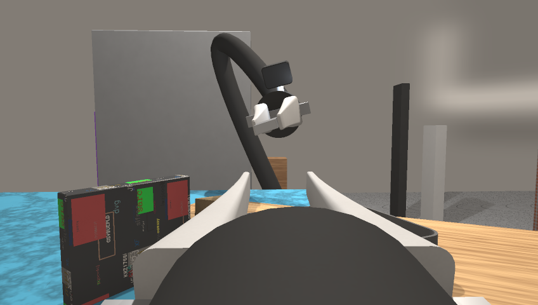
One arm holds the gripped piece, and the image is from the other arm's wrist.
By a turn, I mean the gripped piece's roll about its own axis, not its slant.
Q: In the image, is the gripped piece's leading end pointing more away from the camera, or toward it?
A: toward

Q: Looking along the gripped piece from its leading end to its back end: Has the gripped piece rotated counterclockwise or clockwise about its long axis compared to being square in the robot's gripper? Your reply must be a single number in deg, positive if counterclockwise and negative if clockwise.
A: 5

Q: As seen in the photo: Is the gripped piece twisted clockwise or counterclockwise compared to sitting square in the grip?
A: counterclockwise
